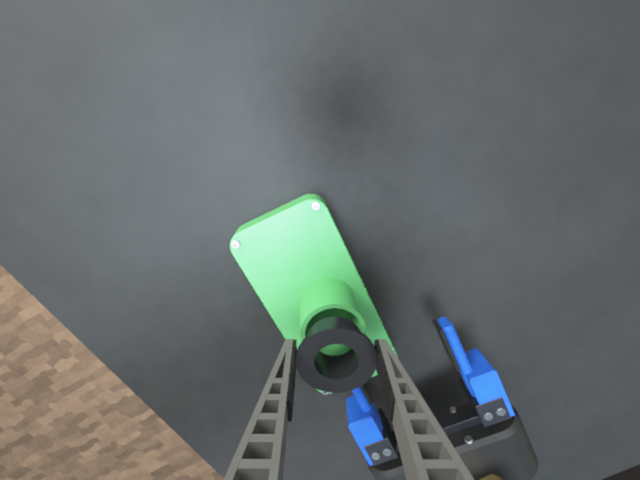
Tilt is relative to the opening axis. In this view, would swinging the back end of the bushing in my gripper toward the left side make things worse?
Yes

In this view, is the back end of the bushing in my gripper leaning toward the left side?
Yes
